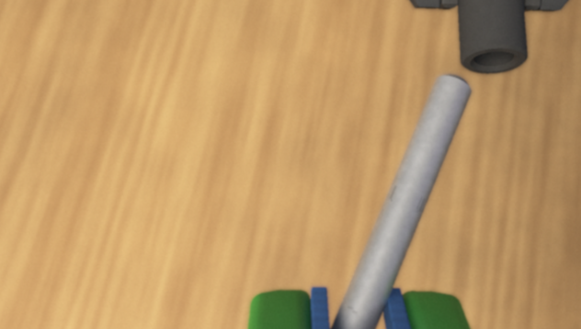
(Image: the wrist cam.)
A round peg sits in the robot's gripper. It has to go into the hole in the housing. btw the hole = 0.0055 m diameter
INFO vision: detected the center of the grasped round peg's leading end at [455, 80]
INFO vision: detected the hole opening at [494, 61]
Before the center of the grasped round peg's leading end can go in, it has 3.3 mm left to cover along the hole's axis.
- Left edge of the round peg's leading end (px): [443, 77]
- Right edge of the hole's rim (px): [514, 60]
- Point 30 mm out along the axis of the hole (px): [507, 277]
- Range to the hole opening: 11.6 cm
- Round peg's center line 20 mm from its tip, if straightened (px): [462, 223]
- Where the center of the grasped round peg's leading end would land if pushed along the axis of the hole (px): [454, 58]

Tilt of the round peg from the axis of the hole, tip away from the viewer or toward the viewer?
Away

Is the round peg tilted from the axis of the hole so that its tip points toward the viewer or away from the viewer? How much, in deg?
6° away

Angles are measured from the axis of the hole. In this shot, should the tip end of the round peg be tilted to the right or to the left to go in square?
It should be tilted to the left.

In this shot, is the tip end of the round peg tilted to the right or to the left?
It's tilted to the right.

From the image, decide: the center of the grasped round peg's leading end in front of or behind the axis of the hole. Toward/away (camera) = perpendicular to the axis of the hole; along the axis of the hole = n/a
In front
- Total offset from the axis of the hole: 5.7 mm
